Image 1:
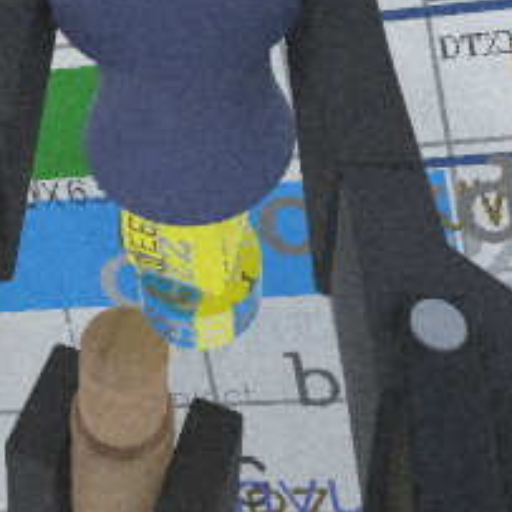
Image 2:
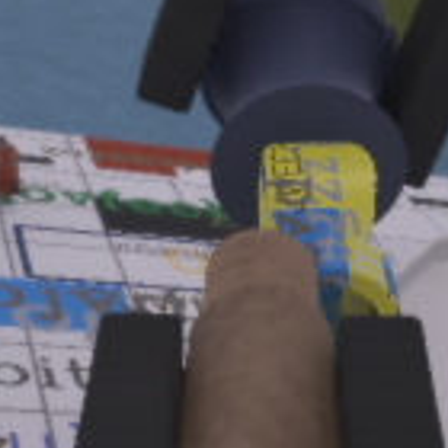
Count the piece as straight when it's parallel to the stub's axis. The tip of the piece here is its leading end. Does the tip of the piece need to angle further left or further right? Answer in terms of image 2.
Further left

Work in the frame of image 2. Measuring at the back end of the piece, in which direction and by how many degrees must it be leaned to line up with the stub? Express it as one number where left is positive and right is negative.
-2°

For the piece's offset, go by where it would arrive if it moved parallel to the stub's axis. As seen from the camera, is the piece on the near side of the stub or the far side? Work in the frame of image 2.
far

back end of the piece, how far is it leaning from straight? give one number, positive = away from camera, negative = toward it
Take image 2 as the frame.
-7°

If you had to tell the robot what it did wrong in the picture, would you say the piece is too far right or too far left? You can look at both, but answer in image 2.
I'd say it's too far right.

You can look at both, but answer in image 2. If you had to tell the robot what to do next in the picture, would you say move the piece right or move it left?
I'd say move it left.

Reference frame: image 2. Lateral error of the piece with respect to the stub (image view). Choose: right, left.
Right
